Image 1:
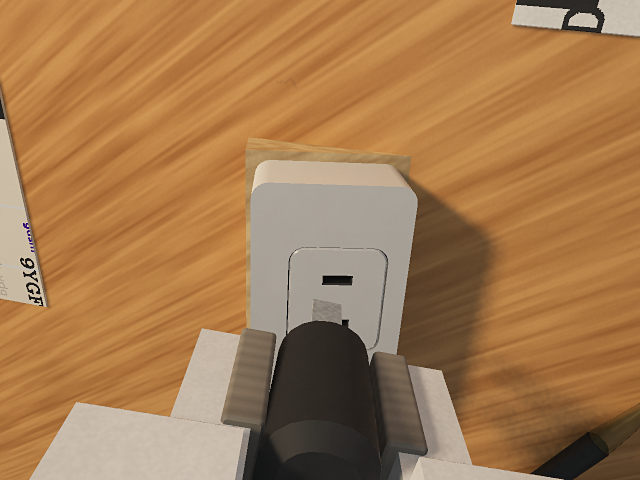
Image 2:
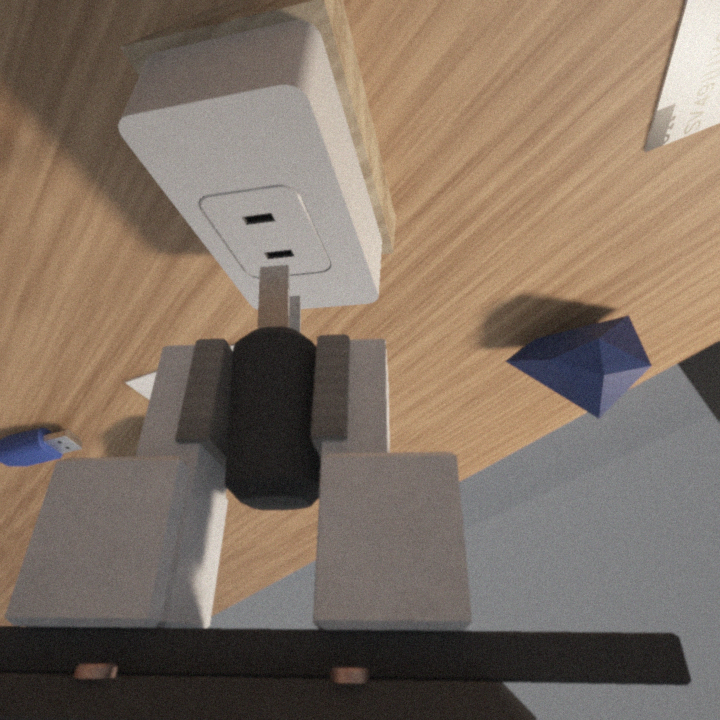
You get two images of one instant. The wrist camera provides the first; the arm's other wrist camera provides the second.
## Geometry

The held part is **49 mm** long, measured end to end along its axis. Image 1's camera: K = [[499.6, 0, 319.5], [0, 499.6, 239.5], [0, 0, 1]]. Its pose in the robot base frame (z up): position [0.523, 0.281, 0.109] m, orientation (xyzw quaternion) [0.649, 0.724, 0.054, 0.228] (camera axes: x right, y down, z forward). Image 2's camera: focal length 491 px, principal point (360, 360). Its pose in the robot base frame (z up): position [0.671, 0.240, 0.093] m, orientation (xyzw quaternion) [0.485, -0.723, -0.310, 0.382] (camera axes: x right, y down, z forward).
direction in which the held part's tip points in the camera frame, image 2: [-0.05, -0.91, 0.41]

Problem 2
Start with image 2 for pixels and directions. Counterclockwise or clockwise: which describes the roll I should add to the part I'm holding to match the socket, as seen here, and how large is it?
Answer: Counterclockwise, 9°.

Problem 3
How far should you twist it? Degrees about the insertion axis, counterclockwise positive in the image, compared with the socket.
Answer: +9
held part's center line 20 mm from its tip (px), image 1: (318, 379)

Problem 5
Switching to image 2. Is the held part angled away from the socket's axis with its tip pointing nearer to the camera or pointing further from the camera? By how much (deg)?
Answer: 1° nearer

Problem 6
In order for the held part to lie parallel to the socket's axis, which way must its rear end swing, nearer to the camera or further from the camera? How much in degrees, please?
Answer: 1° nearer
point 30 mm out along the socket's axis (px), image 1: (350, 380)
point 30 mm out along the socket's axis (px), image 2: (247, 345)

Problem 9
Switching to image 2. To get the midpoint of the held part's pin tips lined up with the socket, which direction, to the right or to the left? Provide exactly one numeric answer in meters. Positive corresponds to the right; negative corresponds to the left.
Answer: -0.0047
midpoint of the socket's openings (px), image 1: (335, 302)
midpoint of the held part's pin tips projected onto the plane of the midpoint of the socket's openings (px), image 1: (317, 298)
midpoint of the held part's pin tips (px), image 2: (281, 282)
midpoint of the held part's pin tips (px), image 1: (320, 328)

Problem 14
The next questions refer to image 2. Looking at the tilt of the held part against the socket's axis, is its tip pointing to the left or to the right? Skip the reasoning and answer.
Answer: left

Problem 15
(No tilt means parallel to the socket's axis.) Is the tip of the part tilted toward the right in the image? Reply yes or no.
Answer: no
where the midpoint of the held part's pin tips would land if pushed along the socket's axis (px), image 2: (289, 238)
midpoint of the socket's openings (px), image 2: (269, 237)

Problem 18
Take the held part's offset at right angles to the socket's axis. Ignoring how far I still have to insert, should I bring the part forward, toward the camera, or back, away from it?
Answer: I should bring it back.

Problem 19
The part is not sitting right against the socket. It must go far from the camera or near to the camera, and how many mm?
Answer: Far from the camera, by 1.4 mm.

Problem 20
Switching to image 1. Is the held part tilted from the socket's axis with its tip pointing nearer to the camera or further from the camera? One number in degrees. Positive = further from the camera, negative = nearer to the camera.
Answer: 6

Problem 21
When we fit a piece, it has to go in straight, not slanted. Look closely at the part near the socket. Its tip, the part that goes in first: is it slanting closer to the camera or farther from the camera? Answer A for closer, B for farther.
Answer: B

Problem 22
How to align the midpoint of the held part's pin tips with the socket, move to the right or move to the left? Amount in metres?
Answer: 0.0045 m right

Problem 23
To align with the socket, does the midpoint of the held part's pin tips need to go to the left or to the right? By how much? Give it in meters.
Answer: 0.0045 m right
